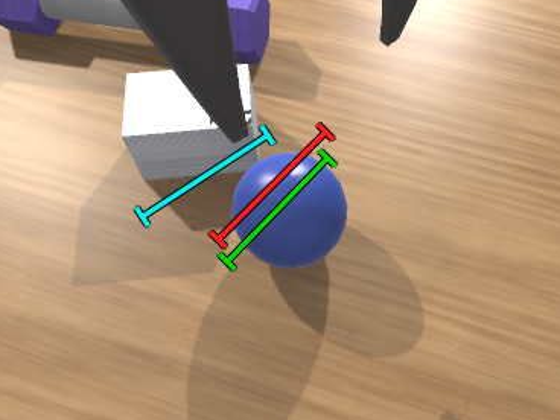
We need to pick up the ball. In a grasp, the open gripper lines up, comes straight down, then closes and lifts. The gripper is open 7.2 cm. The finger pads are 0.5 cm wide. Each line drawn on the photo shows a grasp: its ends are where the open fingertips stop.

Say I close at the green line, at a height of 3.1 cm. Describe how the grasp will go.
It's held firmly, and lifts cleanly.
